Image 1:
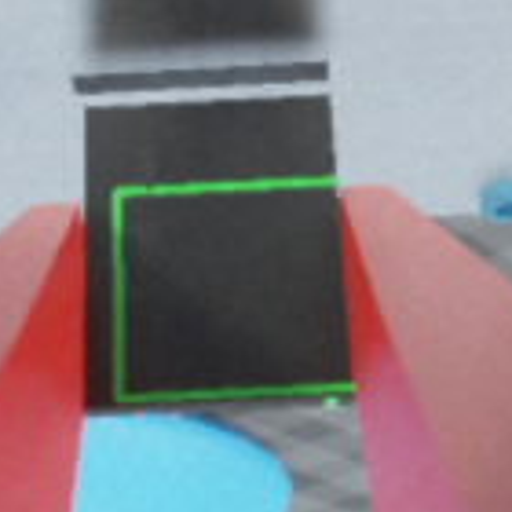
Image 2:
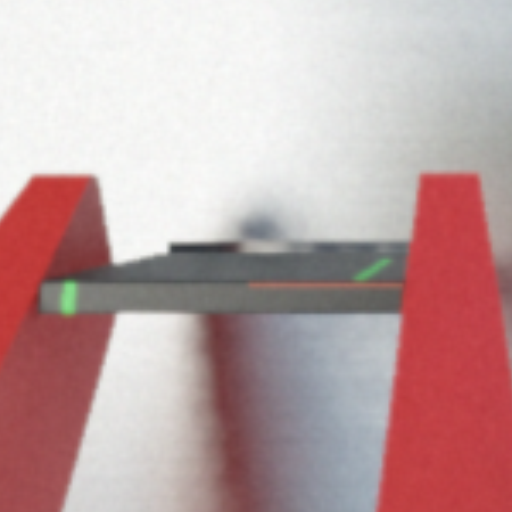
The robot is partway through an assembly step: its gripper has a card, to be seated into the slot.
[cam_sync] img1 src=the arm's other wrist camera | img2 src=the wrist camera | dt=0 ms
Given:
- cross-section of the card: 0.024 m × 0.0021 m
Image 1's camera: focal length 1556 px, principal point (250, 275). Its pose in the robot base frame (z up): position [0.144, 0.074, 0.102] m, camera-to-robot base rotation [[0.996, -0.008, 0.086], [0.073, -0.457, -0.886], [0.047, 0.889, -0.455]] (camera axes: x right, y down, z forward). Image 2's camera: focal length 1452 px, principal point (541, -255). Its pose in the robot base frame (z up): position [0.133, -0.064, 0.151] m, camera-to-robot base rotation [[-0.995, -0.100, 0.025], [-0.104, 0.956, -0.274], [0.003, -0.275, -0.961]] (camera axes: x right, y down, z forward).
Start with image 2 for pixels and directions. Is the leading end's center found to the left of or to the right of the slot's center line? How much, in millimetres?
left, 0.6 mm
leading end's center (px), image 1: (208, 104)
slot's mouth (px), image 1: (201, 78)
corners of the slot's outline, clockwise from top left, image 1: (70, 75), (329, 60), (329, 81), (74, 95)
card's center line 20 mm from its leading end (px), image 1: (214, 287)
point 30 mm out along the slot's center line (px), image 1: (211, 355)
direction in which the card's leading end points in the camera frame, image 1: [-0.04, -0.89, 0.45]
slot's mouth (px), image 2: (309, 262)
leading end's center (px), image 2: (296, 265)
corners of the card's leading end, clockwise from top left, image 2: (159, 252), (435, 252), (435, 277), (157, 277)
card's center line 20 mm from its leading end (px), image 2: (254, 283)
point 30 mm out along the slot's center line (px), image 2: (243, 291)
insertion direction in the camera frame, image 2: [0.00, 0.27, 0.96]
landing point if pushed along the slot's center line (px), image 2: (302, 262)
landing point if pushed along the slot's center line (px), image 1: (207, 78)
